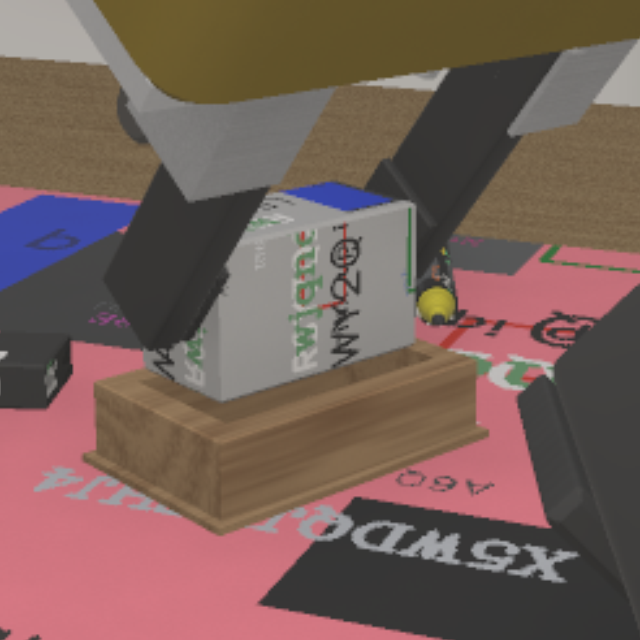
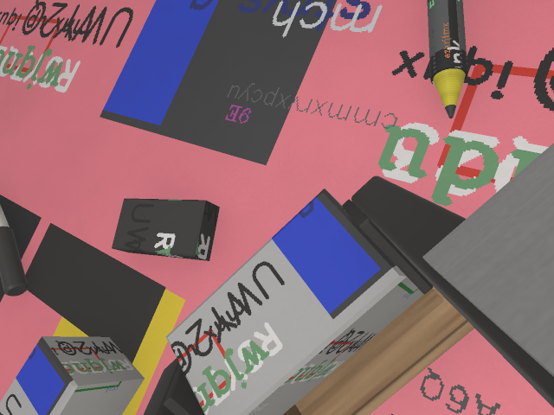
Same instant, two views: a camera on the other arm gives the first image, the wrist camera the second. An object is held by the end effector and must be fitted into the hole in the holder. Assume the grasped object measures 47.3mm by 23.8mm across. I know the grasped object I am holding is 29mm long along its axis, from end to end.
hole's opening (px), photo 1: (289, 369)
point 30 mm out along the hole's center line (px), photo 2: (279, 317)
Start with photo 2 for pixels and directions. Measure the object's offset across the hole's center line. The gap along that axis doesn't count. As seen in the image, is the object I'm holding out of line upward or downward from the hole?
upward
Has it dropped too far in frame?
No
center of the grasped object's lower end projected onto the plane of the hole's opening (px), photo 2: (323, 318)
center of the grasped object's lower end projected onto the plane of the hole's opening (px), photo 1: (282, 367)
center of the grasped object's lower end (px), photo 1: (282, 358)
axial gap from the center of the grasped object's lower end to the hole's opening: 2 mm
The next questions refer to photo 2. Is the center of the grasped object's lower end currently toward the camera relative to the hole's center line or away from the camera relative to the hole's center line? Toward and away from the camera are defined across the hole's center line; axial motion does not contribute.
away
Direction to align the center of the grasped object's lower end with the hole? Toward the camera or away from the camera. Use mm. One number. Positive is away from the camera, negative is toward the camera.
-1
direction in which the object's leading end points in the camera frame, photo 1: [-0.01, 0.96, 0.29]
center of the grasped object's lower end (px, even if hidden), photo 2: (321, 317)
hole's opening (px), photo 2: (328, 323)
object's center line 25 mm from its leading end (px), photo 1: (281, 232)
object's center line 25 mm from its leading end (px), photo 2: (280, 311)
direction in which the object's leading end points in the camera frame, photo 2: [0.43, 0.28, 0.86]
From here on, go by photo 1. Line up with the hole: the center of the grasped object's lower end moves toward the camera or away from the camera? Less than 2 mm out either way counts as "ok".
ok
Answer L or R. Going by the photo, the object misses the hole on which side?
L
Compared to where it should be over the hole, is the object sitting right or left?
left
